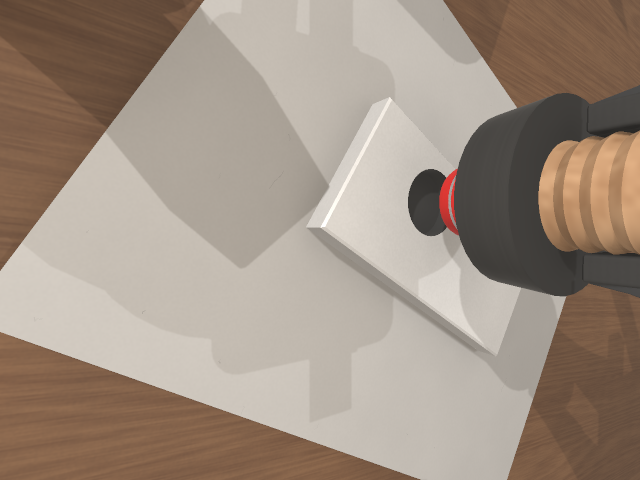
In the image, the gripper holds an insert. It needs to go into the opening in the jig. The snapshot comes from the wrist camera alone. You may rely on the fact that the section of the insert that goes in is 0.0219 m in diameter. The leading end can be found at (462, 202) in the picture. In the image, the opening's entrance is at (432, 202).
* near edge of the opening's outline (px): (407, 204)
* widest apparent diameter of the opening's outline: 67 px
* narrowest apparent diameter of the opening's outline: 46 px
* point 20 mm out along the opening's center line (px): (487, 199)
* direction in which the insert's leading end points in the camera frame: [-0.49, -0.05, 0.87]
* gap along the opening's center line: 0.0081 m
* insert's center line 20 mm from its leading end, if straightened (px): (525, 198)
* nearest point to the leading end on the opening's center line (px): (452, 201)
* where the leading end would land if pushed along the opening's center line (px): (441, 203)
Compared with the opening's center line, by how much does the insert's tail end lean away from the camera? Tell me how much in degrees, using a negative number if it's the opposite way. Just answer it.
-3
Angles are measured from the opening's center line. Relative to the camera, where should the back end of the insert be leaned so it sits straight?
Away from the camera
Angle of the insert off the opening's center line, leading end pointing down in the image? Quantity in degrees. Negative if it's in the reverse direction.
0
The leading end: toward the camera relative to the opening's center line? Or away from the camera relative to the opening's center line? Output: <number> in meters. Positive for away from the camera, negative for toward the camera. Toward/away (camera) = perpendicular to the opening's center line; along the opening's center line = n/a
0.0048
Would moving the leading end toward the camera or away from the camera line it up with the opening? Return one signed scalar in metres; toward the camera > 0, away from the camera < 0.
0.0048
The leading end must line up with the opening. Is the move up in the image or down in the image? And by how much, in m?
up, 0.0004 m
